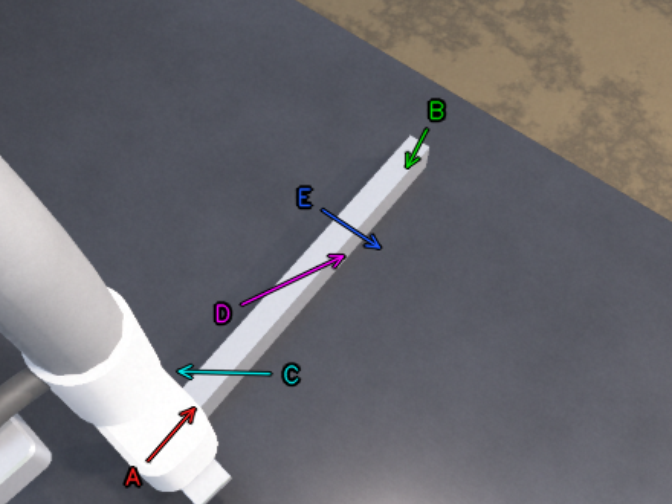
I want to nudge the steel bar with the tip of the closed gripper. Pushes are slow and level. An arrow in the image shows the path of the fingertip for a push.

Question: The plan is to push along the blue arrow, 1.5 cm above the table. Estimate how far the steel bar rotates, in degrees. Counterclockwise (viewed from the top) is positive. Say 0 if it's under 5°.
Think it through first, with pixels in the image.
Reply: The push goes from (322, 209) to (378, 247).
In the image, it goes mostly right.
The center of mass is at (313, 269).
The push's line passes above the center of mass.
Pushing right, above the center of mass, turns it clockwise.
Answer: -18
